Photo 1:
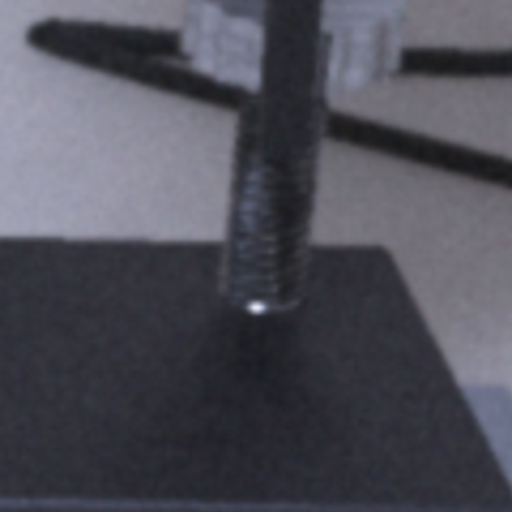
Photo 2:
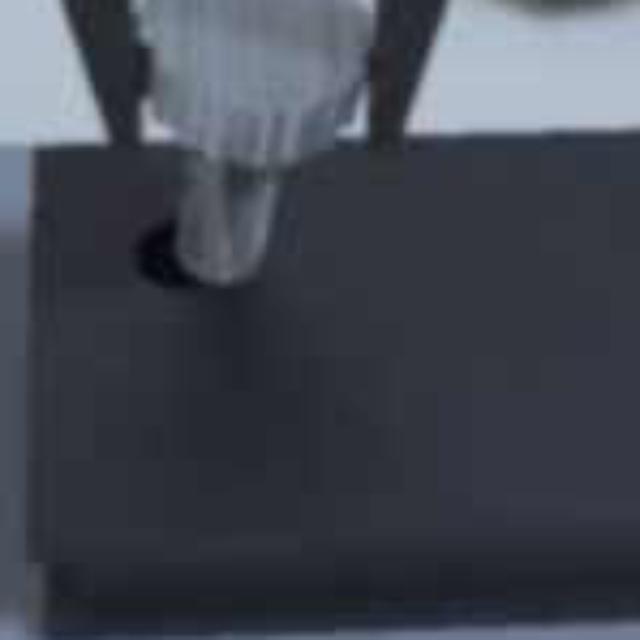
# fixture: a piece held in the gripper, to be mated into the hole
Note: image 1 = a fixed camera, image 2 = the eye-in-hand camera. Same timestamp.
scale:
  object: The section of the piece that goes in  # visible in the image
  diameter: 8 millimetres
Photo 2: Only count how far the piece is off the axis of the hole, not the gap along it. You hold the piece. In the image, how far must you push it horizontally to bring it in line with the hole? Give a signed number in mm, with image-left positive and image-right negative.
+4.0 mm
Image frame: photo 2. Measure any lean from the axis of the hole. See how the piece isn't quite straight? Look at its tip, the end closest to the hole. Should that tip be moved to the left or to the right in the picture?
Right
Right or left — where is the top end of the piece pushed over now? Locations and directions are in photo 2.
It is pushed over to the right.
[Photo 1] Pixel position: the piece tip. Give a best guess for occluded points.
(260, 294)
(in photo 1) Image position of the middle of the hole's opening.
(262, 293)
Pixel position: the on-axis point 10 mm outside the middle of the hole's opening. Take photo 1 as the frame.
(272, 188)
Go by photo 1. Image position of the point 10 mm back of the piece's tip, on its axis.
(272, 193)
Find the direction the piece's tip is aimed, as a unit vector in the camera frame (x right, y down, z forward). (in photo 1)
[-0.07, 0.86, 0.51]
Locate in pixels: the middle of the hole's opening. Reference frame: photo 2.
(177, 254)
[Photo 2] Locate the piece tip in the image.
(219, 251)
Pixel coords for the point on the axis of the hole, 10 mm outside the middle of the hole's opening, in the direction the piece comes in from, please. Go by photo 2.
(173, 186)
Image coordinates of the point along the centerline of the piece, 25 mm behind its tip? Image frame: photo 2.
(250, 64)
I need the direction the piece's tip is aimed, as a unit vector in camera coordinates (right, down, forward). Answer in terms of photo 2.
[-0.14, 0.46, 0.88]
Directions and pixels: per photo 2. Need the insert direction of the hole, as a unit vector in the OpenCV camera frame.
[-0.02, 0.46, 0.89]
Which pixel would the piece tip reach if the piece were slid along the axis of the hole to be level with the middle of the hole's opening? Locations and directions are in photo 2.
(220, 260)
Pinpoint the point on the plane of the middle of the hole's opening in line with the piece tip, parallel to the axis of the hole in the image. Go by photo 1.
(259, 309)
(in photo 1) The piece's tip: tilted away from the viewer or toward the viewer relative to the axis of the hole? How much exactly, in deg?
away, 7°
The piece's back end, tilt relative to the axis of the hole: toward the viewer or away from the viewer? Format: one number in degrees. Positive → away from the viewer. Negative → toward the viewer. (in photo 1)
-7
